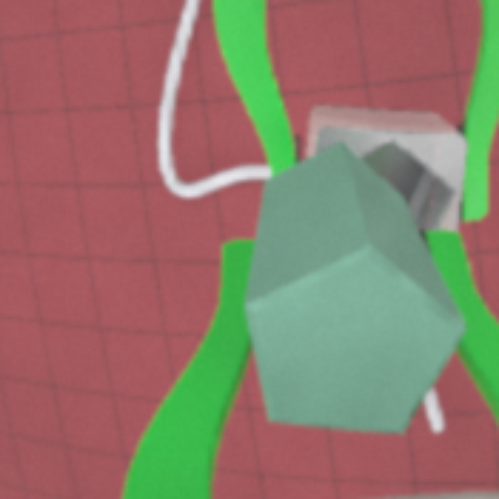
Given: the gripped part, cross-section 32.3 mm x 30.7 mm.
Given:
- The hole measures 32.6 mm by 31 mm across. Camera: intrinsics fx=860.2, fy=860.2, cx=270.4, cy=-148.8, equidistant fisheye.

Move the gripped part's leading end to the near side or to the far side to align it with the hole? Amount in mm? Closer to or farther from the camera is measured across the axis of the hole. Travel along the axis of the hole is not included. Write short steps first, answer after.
Tip at [330, 208], hole at [385, 208]
Gap along the axis ≈ 8.8 mm
Pushed straight in, it lands at [328, 199]
Its miss has a component of 27.0 px to the near side
Scale that way ≈ 3.83 px/mm
Offset = 27.0 / 3.83 = 7.0 mm
Final answer: 7.0 mm to the far side

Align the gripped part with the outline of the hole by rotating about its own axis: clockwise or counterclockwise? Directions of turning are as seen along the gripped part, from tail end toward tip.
Counterclockwise

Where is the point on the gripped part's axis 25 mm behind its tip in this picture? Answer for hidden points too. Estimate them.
[335, 239]

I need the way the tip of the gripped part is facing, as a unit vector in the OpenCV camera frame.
[0.03, 0.15, 0.99]
